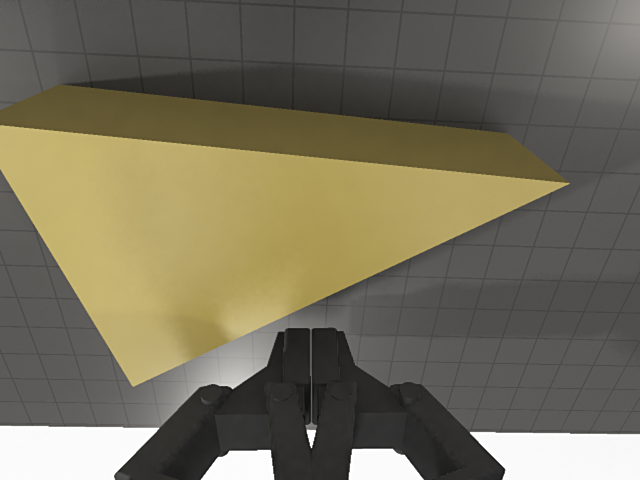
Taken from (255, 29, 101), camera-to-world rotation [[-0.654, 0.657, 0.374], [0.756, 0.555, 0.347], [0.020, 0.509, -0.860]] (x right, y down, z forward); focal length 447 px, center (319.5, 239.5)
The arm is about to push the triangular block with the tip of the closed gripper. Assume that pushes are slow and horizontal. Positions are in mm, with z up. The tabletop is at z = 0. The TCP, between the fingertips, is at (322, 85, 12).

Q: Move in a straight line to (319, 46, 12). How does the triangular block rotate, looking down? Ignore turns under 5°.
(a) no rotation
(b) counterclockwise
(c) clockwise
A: c

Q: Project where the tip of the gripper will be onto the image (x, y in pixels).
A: (192, 266)

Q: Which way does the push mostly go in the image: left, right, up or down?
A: left

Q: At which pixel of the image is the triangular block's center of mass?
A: (234, 213)

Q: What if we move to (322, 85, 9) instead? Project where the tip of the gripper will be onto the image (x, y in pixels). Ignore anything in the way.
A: (310, 341)
